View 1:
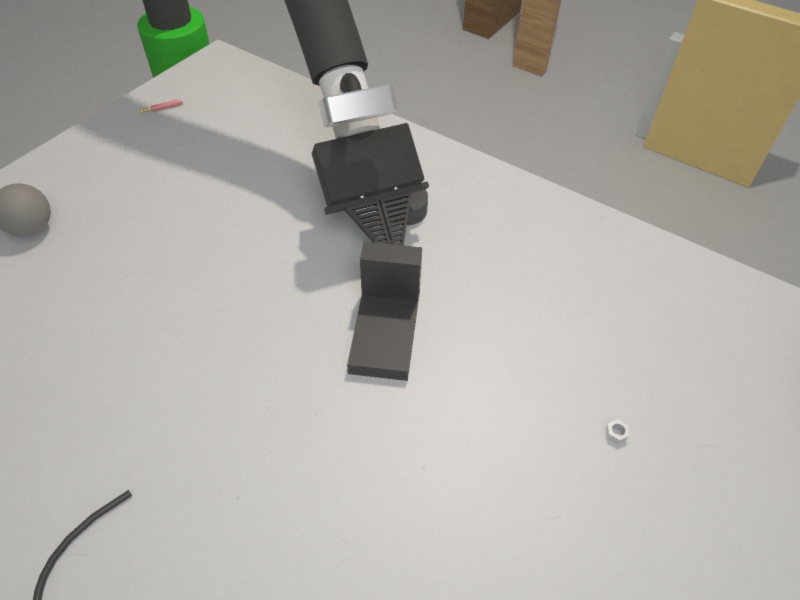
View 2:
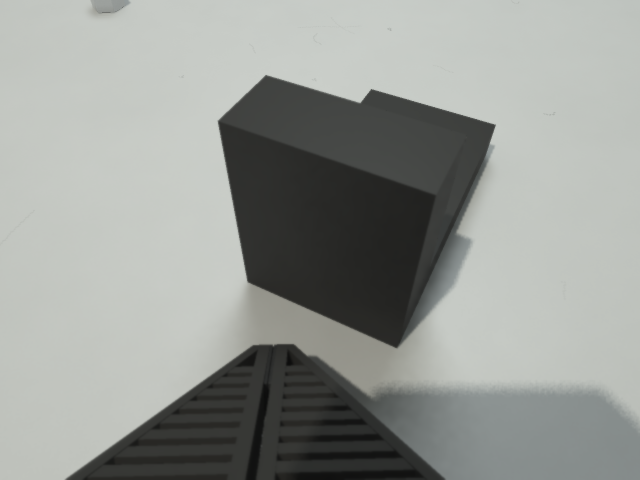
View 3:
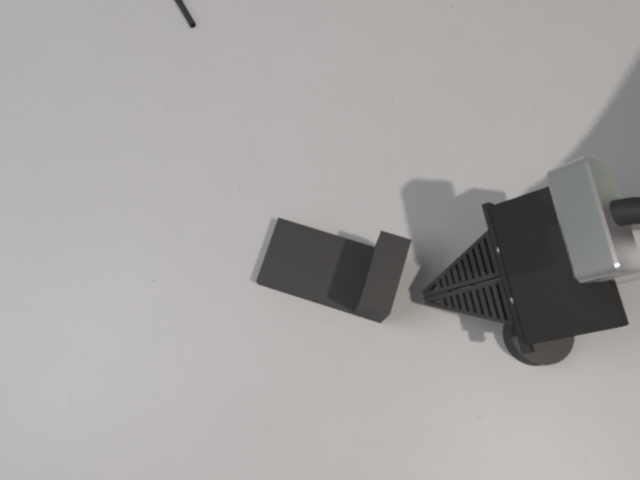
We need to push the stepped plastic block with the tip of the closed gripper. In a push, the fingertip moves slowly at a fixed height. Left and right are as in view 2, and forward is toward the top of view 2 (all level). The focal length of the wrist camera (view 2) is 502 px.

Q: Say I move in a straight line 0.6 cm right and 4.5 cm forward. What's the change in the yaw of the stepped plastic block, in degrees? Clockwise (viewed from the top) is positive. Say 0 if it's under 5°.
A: 14
